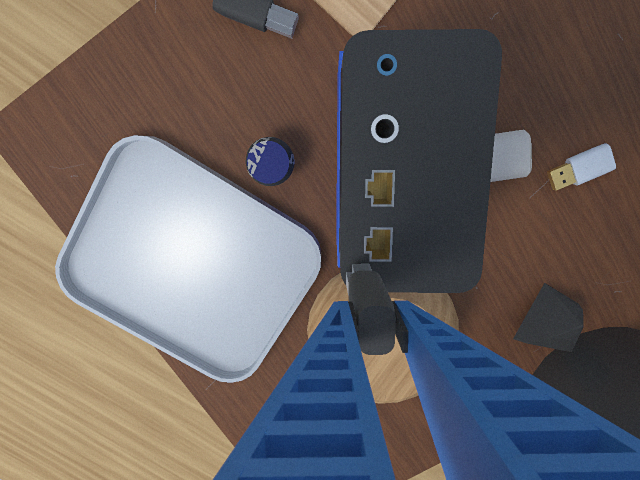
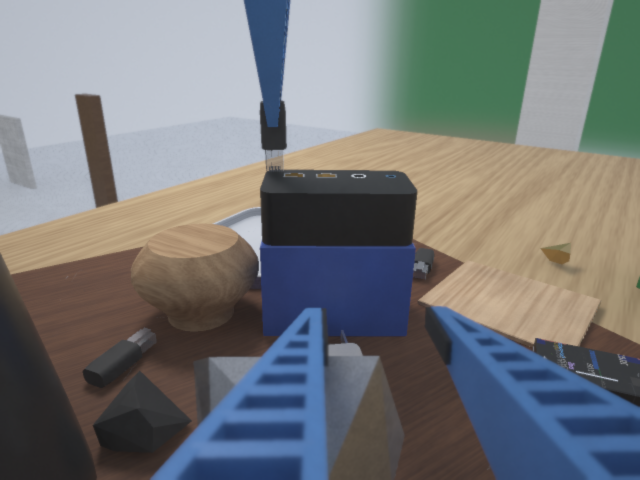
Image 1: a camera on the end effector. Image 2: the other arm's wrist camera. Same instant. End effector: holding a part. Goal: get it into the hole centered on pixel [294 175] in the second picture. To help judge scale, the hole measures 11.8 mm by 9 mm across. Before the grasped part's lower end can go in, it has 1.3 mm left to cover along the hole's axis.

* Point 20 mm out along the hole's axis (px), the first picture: (388, 259)
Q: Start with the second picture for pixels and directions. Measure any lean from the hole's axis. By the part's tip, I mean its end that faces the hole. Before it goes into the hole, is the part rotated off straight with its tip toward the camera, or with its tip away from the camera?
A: It's rotated with its tip away from the camera.
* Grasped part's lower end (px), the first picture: (360, 277)
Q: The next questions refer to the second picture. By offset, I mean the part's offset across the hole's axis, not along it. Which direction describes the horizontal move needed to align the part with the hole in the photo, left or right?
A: Right
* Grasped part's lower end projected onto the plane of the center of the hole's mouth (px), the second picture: (275, 172)
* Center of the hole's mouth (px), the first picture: (381, 244)
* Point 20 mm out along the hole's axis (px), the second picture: (293, 144)
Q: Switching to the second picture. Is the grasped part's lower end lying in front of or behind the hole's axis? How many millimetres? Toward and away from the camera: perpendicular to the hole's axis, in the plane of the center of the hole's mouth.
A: 8 mm behind
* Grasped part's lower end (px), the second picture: (275, 170)
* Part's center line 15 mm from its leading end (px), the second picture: (274, 148)
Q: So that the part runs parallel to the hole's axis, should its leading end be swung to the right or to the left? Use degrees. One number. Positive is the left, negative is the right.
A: 0.8
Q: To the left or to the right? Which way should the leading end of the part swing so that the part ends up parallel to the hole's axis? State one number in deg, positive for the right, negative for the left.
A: -0.8
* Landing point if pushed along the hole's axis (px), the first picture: (360, 276)
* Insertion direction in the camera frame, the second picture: [-0.01, 0.92, 0.39]
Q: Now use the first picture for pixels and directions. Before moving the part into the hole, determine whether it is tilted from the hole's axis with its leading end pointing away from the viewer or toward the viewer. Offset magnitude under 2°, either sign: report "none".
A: none
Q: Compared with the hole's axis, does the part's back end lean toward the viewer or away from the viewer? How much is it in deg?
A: 1.3° away
